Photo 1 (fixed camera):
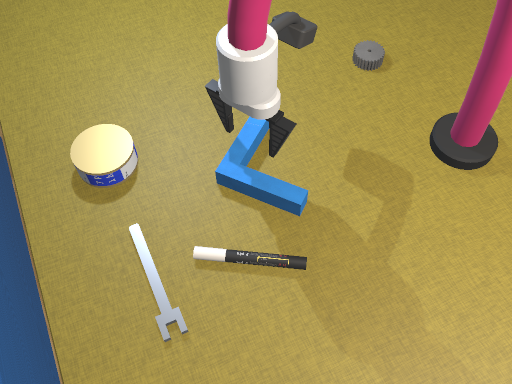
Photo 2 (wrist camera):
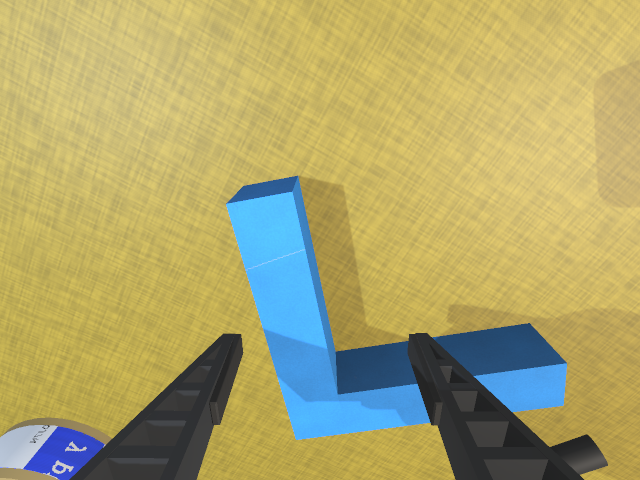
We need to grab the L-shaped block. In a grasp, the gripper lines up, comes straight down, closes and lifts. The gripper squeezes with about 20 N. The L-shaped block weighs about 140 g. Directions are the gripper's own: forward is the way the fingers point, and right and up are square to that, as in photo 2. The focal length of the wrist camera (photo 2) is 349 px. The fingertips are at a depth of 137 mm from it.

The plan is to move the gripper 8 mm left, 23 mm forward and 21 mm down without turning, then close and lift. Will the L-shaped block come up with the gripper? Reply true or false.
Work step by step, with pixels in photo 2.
Open fingertips: (240, 348) and (376, 348)
Their height above the table: 14 mm
Way in: clear.
The fingers overlap it by 16 mm from their tips.
Width at the pads: 25 mm
Once gripped, the pads press on it about 10° from head-on.
Weight: about 140 g
Center of mass: (365, 344), 28 mm horizontally from the middle of where it's gripped
The pads can hold that.
Answer: true
